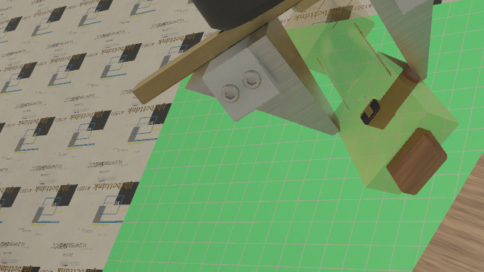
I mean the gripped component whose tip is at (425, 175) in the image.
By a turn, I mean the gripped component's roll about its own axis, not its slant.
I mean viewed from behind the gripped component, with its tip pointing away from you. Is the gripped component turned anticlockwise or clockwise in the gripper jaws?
Clockwise
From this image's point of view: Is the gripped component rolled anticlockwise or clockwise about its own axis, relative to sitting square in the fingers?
Anticlockwise
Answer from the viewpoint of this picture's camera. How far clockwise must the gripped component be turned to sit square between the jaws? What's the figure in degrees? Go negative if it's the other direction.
25
